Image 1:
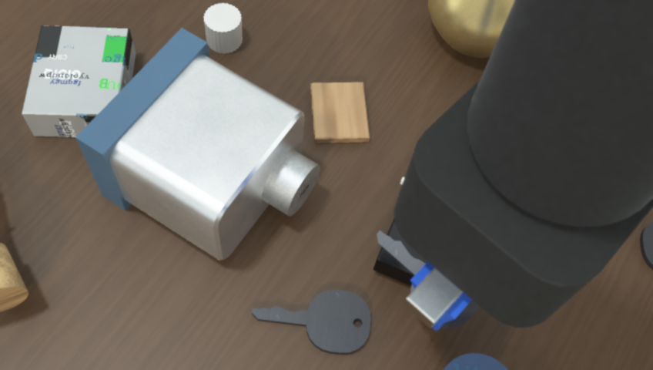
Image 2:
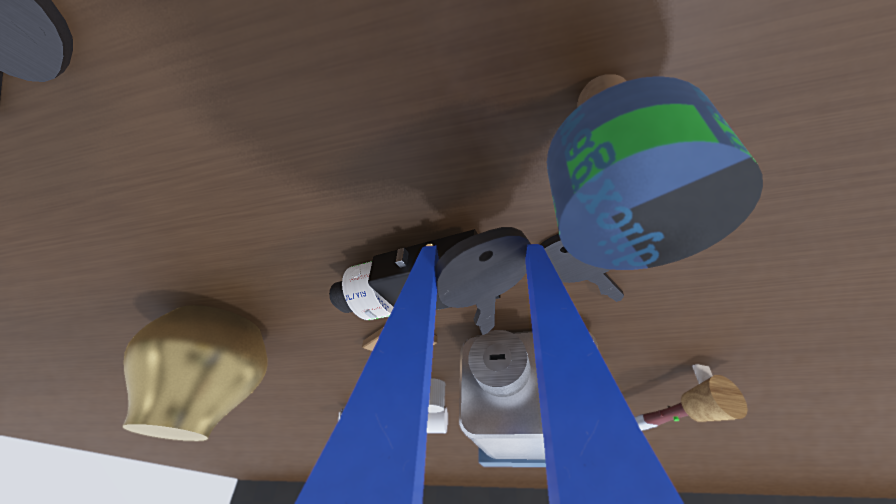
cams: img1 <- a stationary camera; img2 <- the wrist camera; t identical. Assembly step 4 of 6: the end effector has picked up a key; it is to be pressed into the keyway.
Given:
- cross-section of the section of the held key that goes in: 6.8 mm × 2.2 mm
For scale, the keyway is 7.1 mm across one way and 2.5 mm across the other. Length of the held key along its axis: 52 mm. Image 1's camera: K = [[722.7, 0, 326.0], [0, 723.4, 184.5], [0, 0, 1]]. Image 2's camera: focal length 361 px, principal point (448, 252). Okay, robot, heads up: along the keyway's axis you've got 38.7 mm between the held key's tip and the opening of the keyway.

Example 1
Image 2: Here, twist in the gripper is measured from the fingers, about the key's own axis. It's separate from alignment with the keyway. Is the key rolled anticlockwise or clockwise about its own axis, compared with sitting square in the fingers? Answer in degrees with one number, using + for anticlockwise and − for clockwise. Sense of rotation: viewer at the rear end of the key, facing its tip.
24
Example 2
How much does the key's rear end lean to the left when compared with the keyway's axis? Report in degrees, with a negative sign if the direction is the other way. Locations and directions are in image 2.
-10
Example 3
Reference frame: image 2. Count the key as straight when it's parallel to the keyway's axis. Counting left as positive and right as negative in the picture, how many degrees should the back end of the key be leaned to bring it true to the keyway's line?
10°
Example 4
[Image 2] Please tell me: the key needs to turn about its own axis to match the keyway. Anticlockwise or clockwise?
Clockwise
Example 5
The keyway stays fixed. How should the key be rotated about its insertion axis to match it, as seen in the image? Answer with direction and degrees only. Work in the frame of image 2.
clockwise 24 degrees
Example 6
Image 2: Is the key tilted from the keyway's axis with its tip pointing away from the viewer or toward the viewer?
Away
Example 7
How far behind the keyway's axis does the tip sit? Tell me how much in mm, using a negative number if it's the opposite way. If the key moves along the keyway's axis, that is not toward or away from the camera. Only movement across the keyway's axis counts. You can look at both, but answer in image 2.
-6
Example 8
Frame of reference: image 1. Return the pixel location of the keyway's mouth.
(304, 190)
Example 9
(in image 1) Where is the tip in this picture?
(378, 232)
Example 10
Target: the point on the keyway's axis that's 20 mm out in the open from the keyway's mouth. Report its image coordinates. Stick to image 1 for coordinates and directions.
(342, 213)
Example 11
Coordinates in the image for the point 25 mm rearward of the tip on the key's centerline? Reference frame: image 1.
(423, 271)
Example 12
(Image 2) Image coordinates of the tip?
(483, 331)
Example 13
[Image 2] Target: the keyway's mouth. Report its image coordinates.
(497, 357)
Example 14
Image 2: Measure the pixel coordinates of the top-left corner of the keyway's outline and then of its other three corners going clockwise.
(489, 354), (505, 353), (505, 359), (489, 360)
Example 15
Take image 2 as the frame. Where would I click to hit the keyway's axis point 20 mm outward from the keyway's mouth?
(489, 338)
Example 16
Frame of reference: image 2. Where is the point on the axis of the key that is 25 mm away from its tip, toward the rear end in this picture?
(483, 294)
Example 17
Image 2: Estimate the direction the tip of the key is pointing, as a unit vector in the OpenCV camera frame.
[0.08, 0.61, 0.79]
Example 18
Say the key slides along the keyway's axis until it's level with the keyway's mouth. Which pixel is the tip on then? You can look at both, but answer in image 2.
(501, 369)
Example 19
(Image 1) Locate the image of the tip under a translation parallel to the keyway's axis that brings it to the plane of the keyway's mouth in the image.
(303, 187)
